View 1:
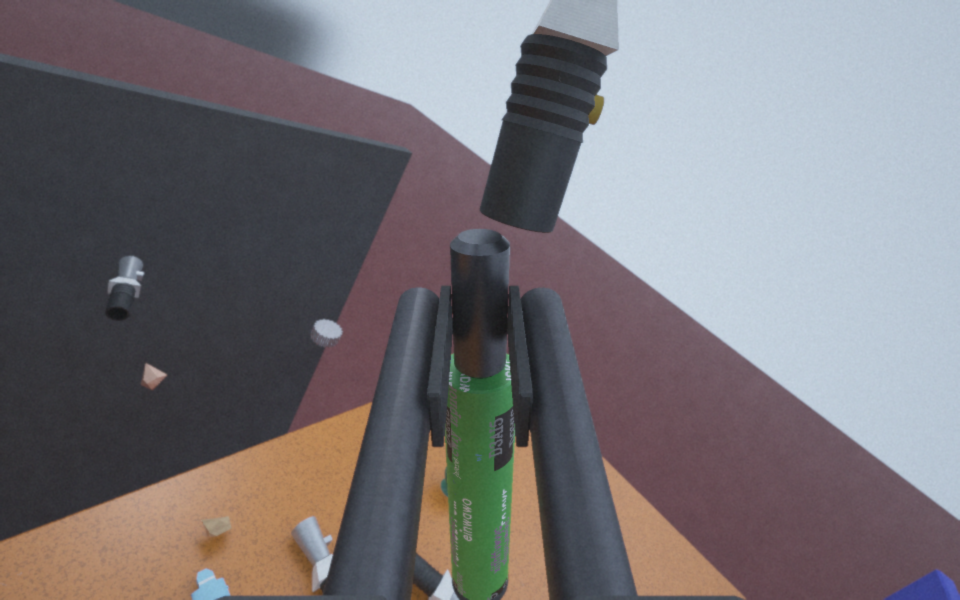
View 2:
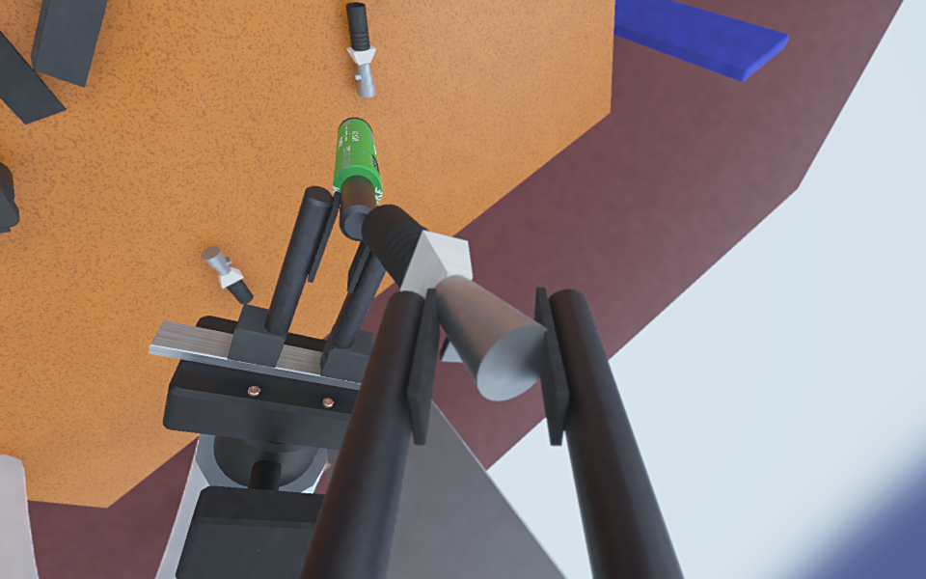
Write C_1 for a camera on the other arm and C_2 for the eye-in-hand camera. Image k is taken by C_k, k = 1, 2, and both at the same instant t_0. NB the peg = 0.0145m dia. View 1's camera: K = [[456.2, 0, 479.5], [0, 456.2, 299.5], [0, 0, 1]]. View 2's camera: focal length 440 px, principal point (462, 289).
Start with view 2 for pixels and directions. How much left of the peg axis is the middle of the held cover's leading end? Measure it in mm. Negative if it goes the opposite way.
-9

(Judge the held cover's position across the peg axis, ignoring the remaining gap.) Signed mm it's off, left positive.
-9 mm

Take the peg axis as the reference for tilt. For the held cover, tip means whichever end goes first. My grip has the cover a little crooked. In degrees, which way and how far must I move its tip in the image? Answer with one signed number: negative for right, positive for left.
-16.5°

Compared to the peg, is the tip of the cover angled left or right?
Left.

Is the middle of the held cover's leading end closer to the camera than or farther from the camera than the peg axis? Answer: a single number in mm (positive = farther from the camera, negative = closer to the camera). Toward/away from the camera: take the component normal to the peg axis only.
+1
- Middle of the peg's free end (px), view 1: (479, 236)
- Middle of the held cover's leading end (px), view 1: (516, 220)
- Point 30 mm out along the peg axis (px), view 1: (479, 99)
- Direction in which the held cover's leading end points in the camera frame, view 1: [-0.25, 0.90, 0.34]
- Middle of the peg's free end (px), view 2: (359, 225)
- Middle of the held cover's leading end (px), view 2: (386, 228)
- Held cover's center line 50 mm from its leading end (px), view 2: (448, 293)
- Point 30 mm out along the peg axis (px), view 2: (361, 265)
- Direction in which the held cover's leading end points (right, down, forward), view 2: [-0.48, -0.47, 0.74]
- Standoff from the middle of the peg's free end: 3 mm
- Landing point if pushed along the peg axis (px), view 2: (385, 225)
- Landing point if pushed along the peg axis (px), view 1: (515, 231)

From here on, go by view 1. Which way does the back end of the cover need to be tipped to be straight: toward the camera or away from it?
The back end needs to be tipped toward the camera.

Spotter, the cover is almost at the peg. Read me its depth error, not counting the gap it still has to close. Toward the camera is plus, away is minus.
-4 mm

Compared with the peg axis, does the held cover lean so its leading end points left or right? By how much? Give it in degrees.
Left, 14.3 deg
